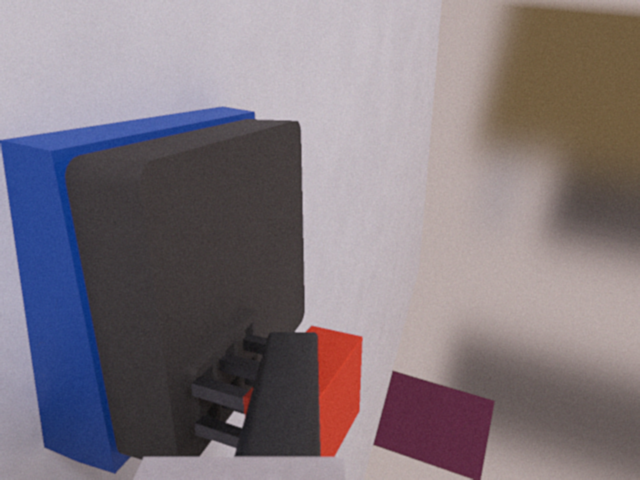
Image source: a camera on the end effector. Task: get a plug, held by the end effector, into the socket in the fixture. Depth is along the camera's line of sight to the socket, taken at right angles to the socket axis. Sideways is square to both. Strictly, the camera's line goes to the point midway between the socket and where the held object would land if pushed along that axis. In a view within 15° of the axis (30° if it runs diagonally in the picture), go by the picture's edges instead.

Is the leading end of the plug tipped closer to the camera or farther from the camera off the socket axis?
farther
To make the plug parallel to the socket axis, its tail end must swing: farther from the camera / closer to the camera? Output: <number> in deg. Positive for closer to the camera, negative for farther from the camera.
-3
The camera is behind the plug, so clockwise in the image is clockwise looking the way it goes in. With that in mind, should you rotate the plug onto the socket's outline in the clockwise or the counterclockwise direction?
Rotate it in the counterclockwise direction.
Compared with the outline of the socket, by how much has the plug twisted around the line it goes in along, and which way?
Clockwise, 2°.
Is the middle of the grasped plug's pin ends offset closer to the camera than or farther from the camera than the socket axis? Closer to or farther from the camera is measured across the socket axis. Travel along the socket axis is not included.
closer
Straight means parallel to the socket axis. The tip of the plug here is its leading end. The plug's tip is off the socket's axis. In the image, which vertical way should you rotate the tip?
Down
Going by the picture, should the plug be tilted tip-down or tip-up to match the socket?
tip-down
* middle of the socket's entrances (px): (233, 371)
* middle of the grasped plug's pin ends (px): (224, 380)
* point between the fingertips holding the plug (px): (294, 389)
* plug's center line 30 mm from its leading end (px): (322, 408)
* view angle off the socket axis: 64°
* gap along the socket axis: 1.2 mm
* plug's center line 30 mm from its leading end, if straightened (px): (325, 403)
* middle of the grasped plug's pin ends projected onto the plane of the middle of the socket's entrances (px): (220, 379)
